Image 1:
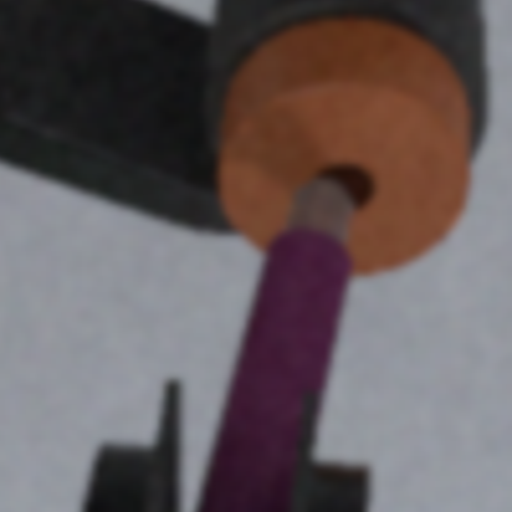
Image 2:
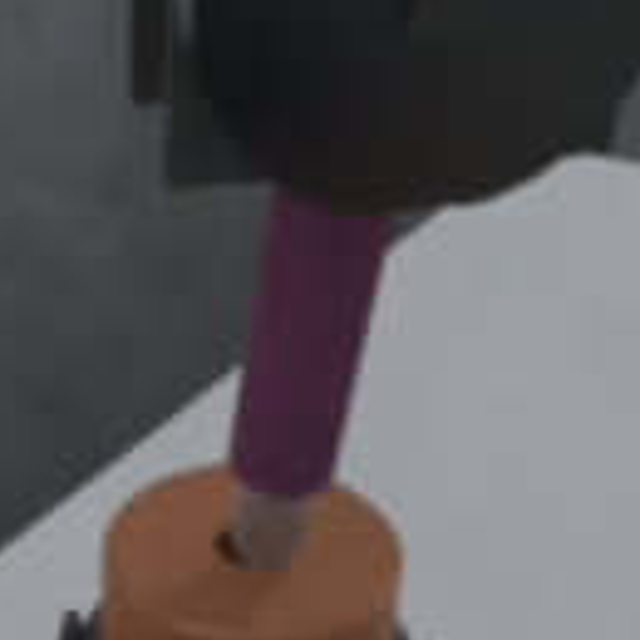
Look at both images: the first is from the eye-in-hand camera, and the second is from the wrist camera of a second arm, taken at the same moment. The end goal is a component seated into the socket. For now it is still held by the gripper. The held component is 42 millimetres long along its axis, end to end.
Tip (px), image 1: (325, 194)
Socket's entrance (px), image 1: (343, 188)
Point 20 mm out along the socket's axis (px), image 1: (338, 399)
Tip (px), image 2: (263, 550)
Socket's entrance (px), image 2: (253, 543)
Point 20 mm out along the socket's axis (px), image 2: (274, 212)
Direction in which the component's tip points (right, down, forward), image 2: [-0.10, 0.68, 0.73]
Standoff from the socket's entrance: 0 mm
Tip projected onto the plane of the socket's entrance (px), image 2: (263, 555)
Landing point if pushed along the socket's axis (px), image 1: (325, 190)
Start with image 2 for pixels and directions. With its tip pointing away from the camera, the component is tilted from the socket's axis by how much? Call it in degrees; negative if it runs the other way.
6.7
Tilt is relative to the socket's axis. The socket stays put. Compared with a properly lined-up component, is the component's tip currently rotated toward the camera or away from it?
The tip is rotated 6.7° away from the camera.
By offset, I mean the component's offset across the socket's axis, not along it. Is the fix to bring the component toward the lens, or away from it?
Away from the lens, 1 mm.
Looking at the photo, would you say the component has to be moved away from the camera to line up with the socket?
Yes
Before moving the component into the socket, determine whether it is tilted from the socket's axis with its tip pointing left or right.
Left
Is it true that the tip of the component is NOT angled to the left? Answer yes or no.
no
